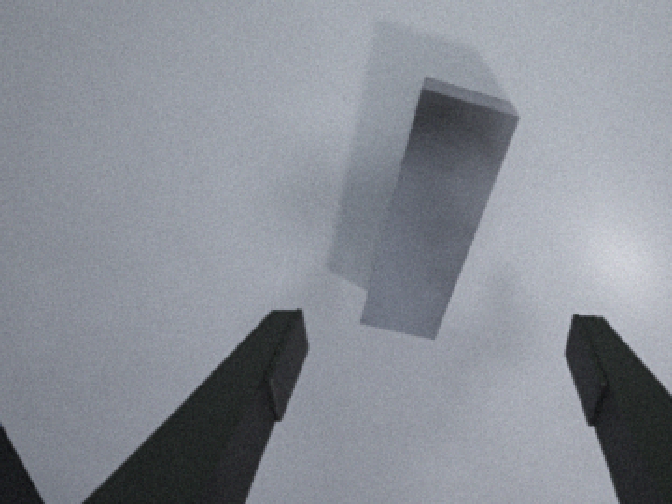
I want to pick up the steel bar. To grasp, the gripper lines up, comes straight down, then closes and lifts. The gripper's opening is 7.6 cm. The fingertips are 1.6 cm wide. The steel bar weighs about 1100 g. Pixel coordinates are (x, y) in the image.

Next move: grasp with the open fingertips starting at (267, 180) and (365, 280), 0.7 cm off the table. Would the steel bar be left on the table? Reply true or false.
true
